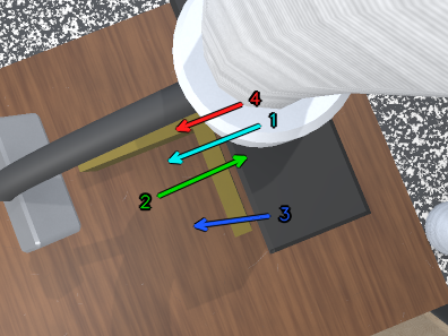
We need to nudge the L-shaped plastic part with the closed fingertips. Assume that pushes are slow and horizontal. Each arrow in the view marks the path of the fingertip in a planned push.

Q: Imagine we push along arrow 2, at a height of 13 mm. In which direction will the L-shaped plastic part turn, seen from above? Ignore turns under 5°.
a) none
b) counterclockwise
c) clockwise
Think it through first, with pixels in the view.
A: The push goes from [159, 195] to [244, 157].
In the view, it goes mostly right.
The center of mass is at [181, 157].
The push's line passes below the center of mass.
Pushing right, below the center of mass, turns it counterclockwise.
Answer: b
